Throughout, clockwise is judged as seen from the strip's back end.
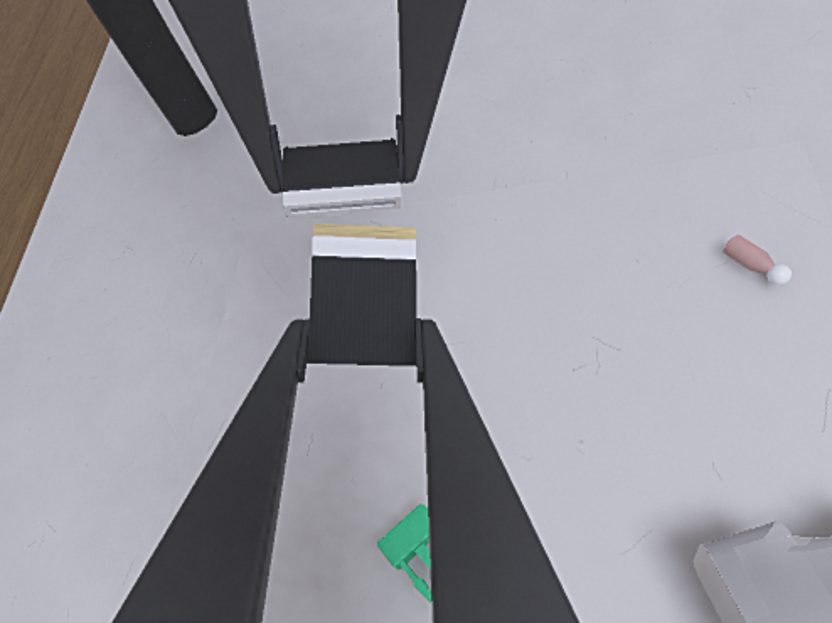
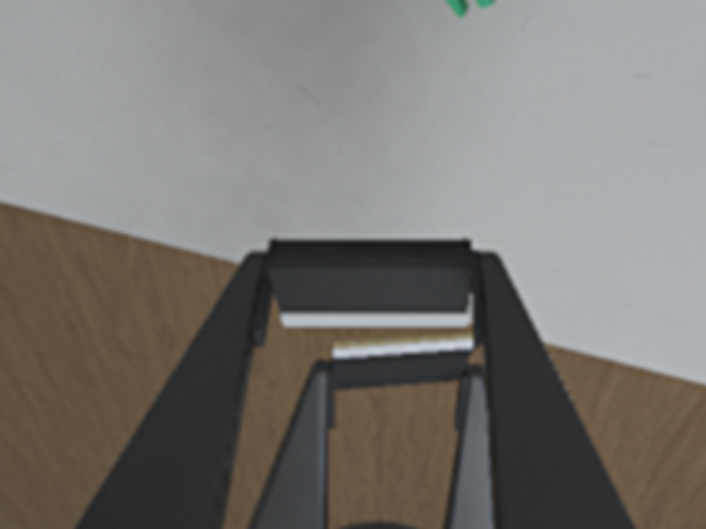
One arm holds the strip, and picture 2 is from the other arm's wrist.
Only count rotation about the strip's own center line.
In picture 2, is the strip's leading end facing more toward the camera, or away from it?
Toward
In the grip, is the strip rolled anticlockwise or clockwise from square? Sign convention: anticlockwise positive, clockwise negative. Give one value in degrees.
-6
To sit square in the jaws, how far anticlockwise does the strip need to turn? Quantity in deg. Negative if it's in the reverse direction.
+6
